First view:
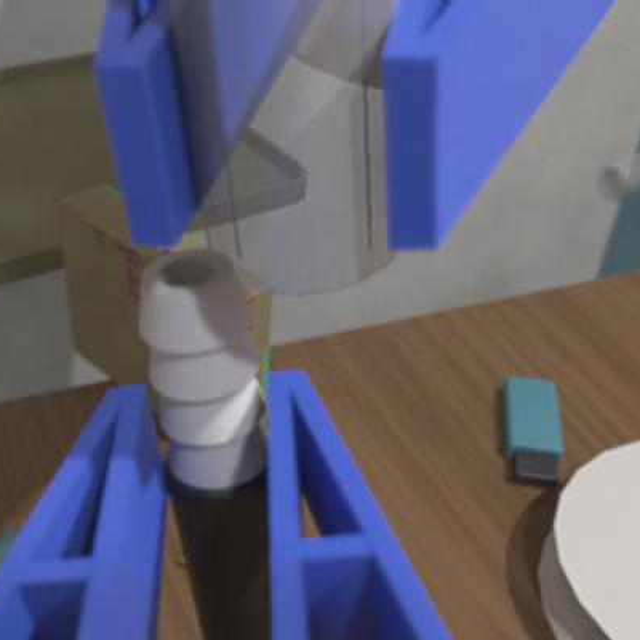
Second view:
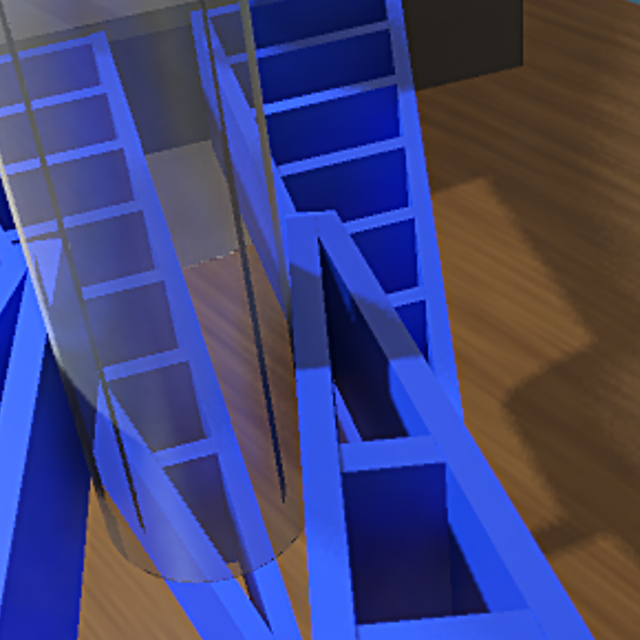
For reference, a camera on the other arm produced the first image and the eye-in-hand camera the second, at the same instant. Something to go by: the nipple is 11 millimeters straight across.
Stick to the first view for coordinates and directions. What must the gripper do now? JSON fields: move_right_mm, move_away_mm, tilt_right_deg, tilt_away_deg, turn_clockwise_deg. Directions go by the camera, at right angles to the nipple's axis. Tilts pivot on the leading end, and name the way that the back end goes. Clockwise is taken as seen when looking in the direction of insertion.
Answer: {"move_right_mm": -10.5, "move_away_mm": 5.7, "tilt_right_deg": -1, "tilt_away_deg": 0, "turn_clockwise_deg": 0}
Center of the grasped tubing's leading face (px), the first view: (304, 245)
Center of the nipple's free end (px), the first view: (187, 272)
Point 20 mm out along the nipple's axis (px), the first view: (149, 56)
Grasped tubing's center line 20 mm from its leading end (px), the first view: (284, 3)
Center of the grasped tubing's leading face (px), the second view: (211, 496)
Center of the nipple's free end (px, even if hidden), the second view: (371, 543)
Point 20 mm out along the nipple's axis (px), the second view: (352, 352)
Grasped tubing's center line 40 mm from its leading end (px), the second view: (110, 39)
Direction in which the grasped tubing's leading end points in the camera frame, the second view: [0.11, 0.78, 0.61]
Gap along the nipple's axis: 4.4 mm
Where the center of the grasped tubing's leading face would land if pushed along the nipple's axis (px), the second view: (218, 533)
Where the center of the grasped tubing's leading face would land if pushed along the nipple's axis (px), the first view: (308, 289)
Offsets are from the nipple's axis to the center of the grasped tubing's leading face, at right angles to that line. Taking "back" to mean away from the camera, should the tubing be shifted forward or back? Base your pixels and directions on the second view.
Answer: forward
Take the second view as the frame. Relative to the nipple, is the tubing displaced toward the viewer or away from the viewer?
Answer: Away from the viewer
